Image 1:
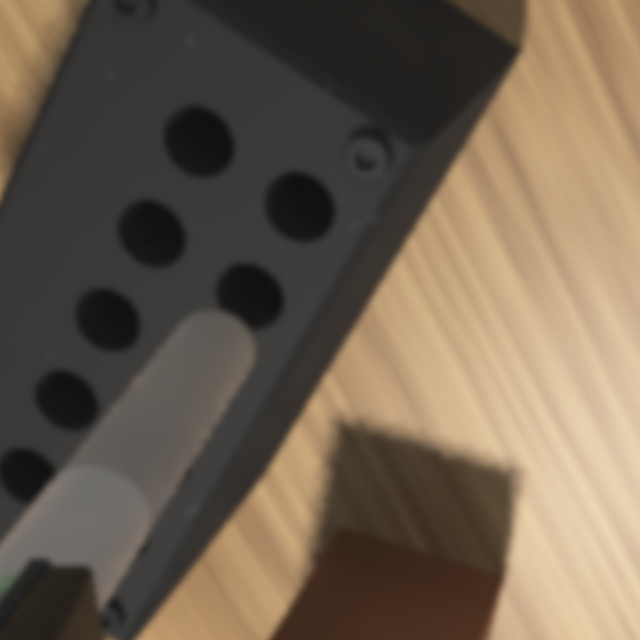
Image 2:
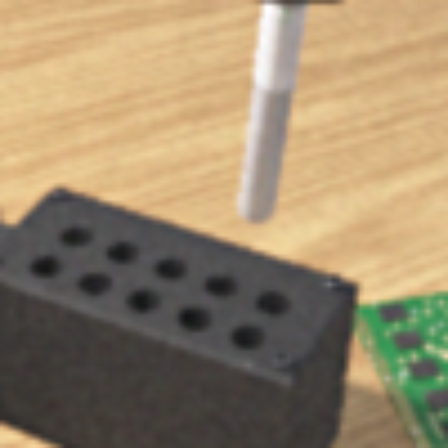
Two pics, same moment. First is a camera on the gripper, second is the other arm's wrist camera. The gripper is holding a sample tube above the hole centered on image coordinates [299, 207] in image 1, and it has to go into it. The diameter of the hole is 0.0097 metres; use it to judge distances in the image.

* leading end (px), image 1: [216, 344]
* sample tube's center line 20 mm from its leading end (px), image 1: [161, 423]
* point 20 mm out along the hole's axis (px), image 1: [242, 257]
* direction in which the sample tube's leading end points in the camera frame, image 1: [0.00, -0.38, 0.93]
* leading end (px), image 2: [256, 212]
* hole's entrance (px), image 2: [248, 337]
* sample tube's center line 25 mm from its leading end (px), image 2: [268, 126]
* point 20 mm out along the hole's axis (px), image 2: [251, 276]
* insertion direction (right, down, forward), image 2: [-0.01, 0.74, 0.67]
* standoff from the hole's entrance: 43.9 mm
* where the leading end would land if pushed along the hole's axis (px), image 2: [247, 354]
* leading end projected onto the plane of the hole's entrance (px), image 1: [348, 216]

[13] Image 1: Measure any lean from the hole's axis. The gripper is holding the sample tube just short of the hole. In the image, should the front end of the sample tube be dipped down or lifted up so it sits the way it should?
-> up

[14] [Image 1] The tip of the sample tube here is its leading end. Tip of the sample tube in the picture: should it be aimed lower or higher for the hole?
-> higher

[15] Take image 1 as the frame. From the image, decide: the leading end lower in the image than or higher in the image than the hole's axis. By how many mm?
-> 0.9 mm lower

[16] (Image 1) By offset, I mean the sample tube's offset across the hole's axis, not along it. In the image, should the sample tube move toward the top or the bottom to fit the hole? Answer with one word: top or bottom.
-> top

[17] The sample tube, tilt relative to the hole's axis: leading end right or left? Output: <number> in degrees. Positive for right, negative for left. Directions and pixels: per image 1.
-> -8

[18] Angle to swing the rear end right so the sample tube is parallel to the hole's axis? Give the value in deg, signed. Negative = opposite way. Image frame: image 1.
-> -8

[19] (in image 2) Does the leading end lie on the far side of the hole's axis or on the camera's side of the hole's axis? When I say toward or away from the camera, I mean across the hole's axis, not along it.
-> camera's side

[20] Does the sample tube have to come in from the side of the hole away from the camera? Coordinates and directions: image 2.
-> No
